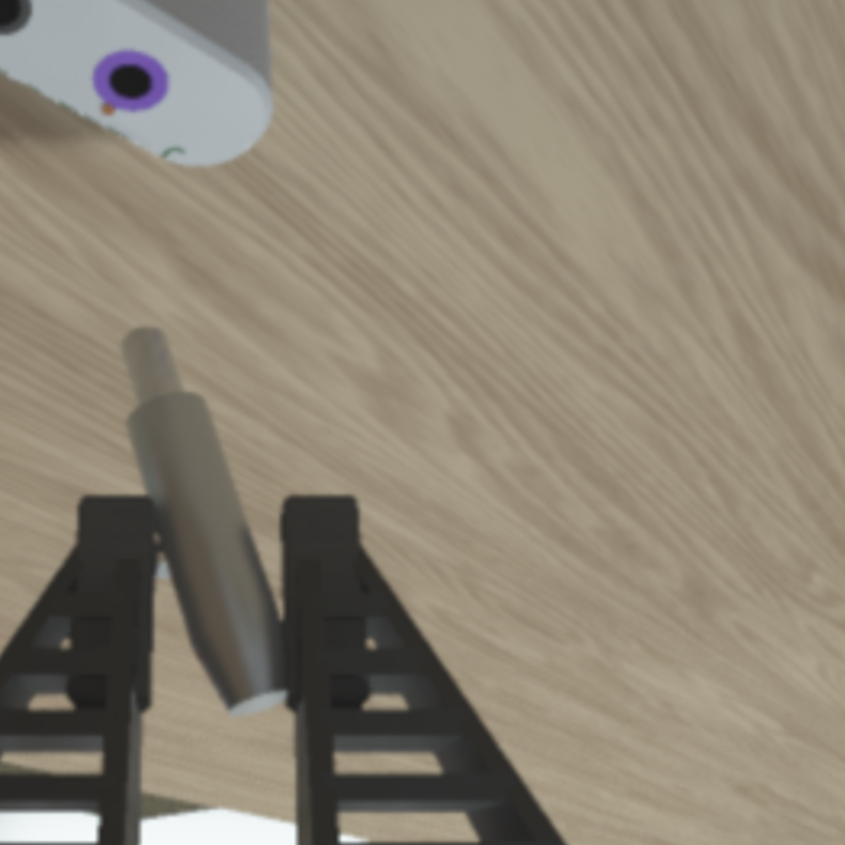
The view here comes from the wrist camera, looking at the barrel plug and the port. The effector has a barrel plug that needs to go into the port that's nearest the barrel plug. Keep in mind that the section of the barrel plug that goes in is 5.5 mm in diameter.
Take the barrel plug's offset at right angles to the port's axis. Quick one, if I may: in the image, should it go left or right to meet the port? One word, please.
left
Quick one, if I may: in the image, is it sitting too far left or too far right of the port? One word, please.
right
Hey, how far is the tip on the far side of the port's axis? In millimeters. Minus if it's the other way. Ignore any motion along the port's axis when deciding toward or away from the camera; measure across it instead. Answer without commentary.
1.7
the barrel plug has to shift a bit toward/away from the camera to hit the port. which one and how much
toward, 1.7 mm
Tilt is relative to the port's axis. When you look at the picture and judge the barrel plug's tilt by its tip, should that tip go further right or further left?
The tip should go further right.
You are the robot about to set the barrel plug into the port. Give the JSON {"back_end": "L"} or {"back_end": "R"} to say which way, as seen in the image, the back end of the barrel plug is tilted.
{"back_end": "R"}
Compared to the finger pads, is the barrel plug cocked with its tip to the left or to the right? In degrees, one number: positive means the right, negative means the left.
-17
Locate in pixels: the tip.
(141, 336)
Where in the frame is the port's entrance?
(130, 81)
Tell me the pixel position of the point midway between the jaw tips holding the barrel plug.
(218, 505)
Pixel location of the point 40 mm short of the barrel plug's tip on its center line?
(247, 666)
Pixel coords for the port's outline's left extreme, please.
(108, 79)
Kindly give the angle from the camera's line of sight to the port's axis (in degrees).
41°
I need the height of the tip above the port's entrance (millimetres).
40.6 mm
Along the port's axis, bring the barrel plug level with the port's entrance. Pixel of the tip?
(153, 93)
